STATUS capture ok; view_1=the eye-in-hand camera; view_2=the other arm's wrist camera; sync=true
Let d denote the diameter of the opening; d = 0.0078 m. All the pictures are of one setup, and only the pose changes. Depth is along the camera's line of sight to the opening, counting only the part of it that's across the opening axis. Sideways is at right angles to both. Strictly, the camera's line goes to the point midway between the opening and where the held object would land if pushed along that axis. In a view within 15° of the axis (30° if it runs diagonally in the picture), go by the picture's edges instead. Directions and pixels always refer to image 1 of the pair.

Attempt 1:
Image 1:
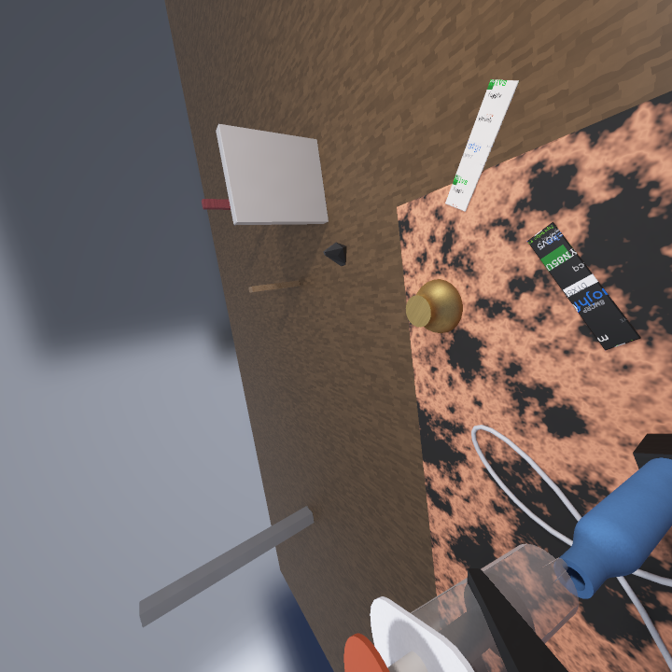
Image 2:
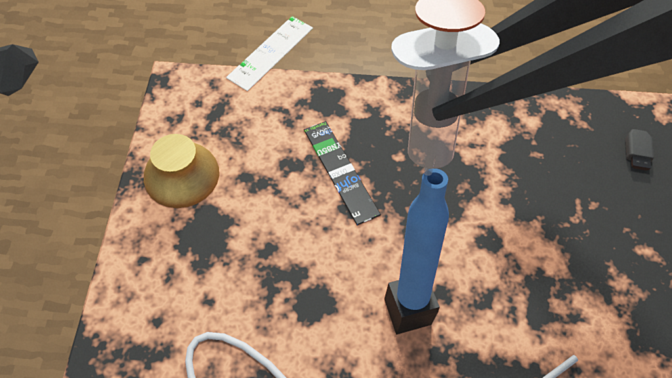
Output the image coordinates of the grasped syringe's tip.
[561, 564]

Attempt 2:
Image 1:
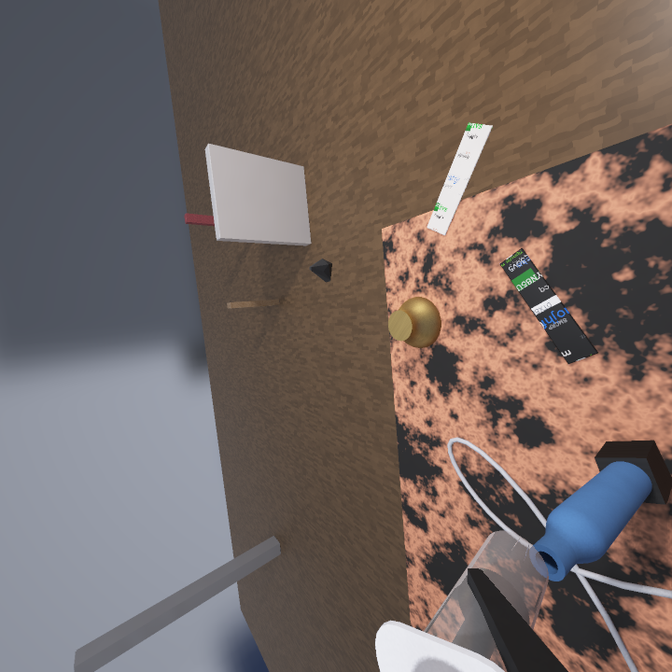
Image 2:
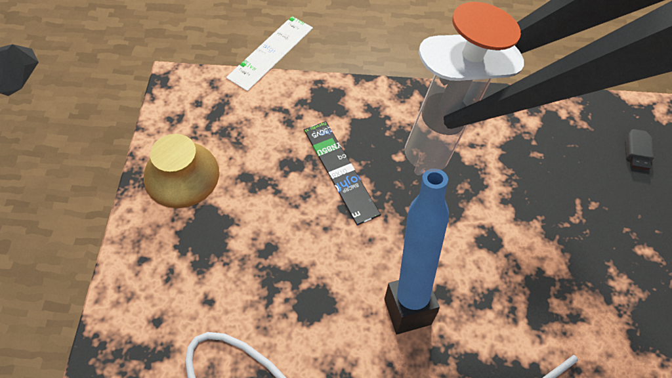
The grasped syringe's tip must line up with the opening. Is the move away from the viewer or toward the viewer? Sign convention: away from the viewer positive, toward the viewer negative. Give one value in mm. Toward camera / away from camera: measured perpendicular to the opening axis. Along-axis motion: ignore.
-1
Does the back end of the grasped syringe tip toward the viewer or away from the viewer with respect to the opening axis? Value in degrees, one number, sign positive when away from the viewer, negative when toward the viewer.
-6
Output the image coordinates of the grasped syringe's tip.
[523, 542]

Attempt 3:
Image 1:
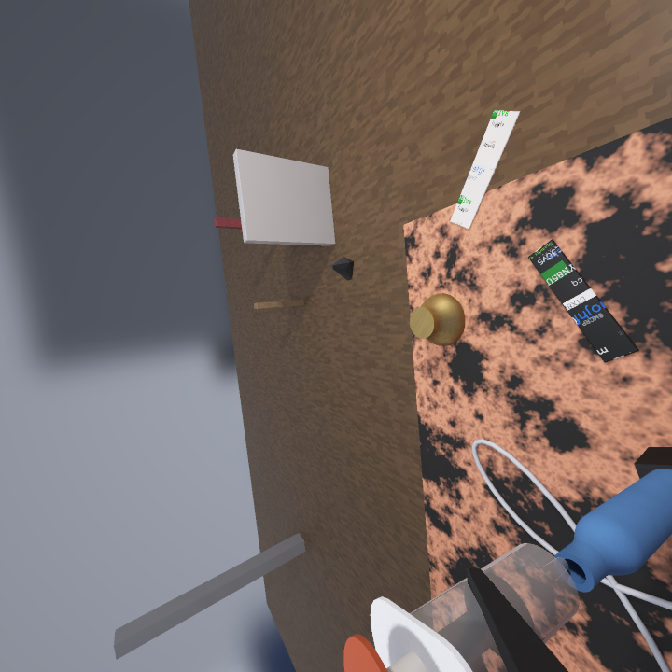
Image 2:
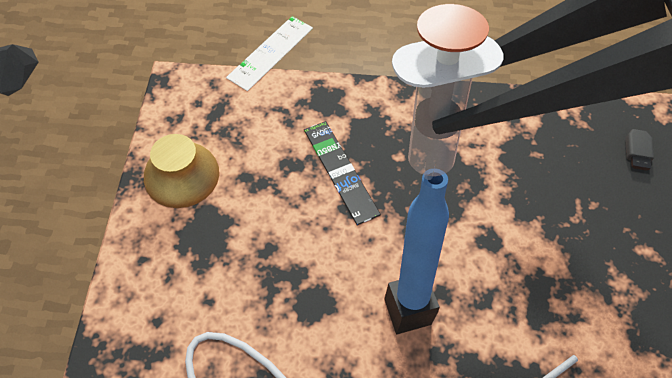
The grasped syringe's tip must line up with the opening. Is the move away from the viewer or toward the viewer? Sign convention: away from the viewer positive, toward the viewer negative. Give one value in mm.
-1
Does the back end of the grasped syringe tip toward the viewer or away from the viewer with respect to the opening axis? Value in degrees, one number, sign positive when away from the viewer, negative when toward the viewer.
1
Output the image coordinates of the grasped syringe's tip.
[562, 563]

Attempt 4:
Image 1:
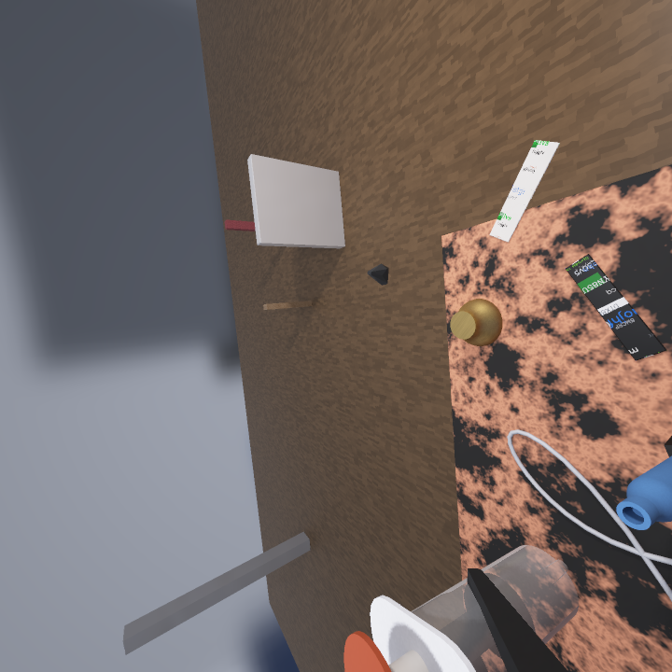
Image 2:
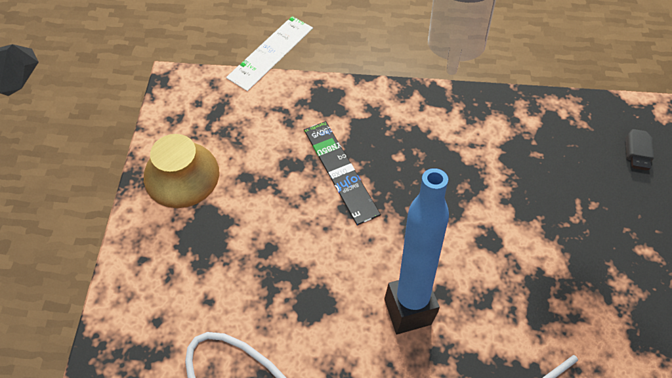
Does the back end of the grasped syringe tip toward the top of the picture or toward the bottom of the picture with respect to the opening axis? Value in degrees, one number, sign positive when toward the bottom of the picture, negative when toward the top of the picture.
0
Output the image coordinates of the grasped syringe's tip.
[561, 565]

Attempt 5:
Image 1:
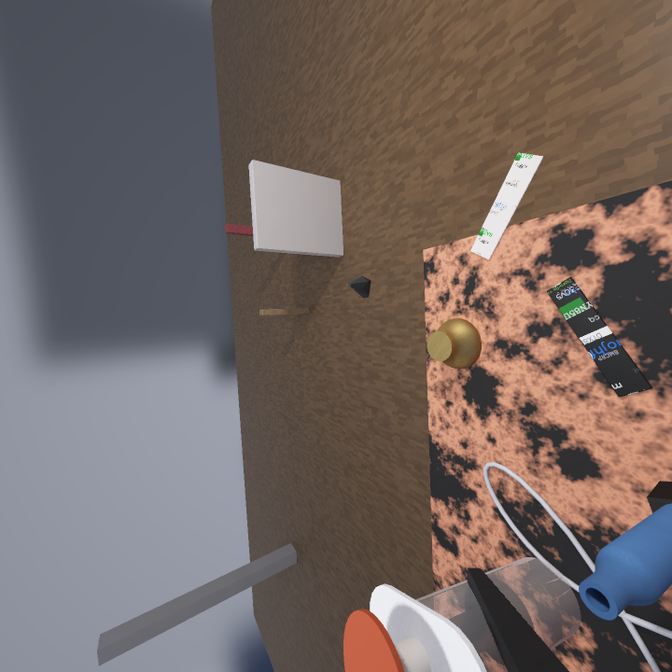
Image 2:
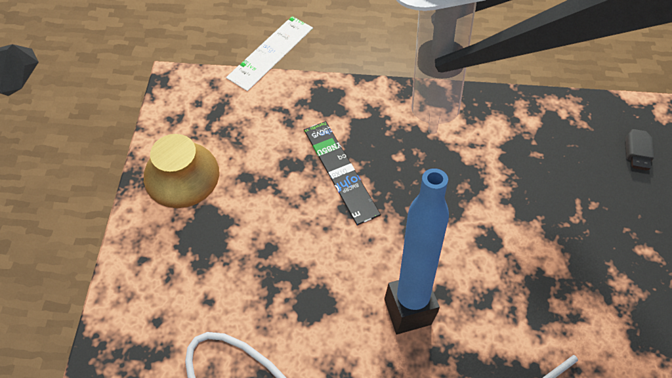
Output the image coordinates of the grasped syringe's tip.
[564, 583]

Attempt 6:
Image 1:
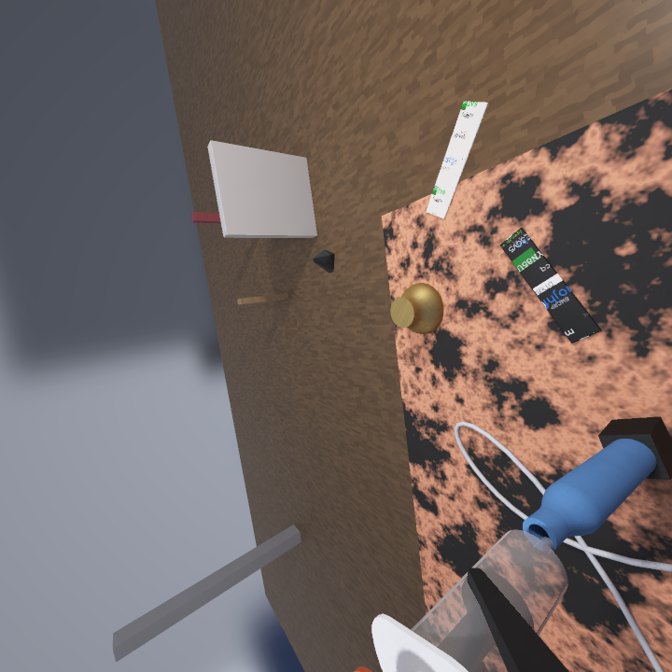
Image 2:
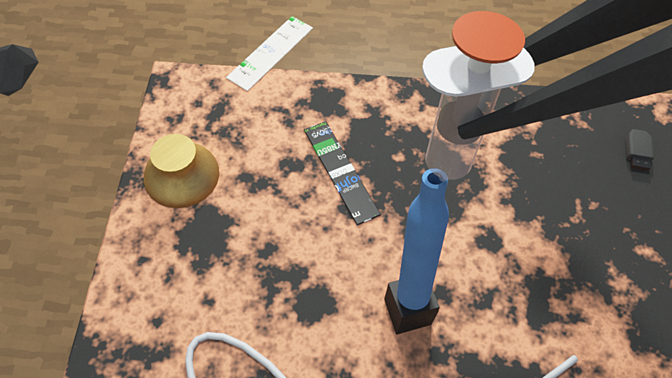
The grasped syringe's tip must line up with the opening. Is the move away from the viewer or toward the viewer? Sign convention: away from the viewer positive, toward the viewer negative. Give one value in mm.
2
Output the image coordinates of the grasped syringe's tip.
[547, 542]
